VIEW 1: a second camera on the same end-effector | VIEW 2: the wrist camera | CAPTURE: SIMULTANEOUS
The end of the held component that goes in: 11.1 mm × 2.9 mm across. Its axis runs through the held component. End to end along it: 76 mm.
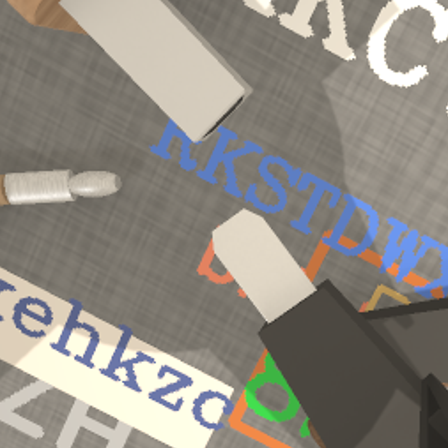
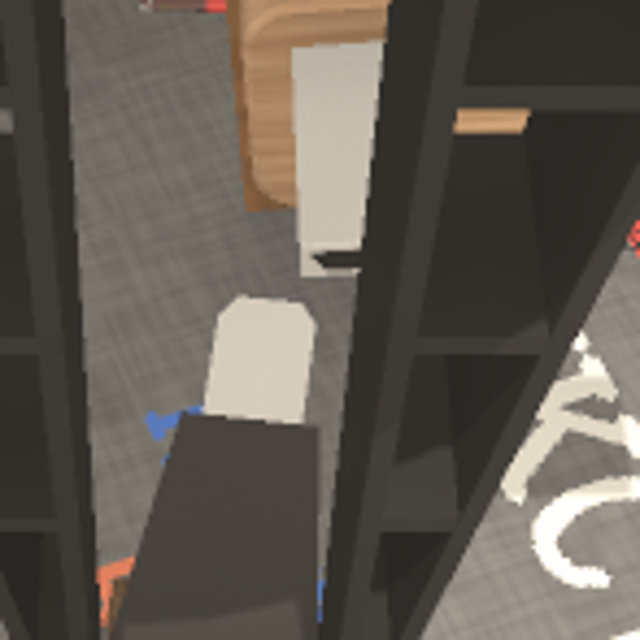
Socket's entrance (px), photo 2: (357,259)
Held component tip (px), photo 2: (270,305)
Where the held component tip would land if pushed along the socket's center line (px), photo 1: (169,158)
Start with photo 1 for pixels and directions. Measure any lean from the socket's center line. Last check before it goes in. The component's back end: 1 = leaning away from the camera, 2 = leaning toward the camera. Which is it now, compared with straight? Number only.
1
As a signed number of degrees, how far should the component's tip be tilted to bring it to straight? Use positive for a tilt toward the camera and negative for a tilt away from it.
-3°
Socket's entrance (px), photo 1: (224,116)
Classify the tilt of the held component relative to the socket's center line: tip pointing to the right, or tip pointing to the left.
Right
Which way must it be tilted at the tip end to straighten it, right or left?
left
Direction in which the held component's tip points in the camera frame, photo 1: [-0.58, -0.80, -0.16]
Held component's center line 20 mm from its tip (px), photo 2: (248,444)
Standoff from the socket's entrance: 15.2 mm
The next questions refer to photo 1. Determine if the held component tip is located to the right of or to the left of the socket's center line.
Left
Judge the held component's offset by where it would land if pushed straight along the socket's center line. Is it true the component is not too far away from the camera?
Yes
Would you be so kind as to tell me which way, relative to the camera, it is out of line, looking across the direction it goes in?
Toward the camera
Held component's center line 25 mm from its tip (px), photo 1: (309,327)
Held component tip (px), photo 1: (228,219)
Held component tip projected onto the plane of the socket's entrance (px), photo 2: (267,208)
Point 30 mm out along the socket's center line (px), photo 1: (334,230)
